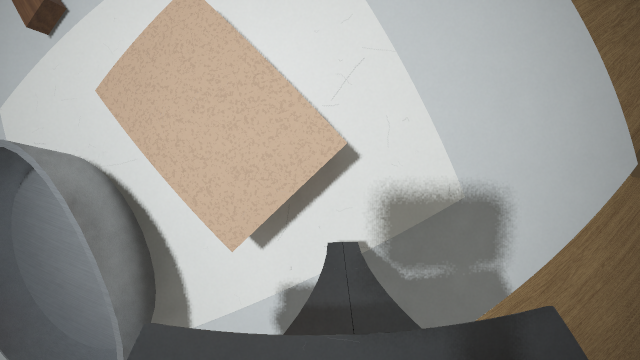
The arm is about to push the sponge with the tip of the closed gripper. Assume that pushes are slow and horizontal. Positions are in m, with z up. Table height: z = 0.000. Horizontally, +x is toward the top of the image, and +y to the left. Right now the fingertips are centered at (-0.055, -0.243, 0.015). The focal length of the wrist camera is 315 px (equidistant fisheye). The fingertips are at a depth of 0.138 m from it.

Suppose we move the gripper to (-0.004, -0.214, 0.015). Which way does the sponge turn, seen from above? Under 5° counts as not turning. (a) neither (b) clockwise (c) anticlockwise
c

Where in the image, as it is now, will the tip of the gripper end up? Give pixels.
(274, 129)

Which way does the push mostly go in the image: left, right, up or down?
up

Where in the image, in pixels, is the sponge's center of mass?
(213, 113)

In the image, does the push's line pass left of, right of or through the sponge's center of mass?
Right of it

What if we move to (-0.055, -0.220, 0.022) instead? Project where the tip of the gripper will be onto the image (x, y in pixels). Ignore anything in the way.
(290, 251)

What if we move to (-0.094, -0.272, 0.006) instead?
(395, 308)

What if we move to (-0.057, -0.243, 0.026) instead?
(344, 258)

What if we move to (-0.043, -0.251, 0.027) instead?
(365, 227)

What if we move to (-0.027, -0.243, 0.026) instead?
(345, 186)

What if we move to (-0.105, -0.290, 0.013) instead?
(429, 330)

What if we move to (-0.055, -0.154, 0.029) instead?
(145, 249)
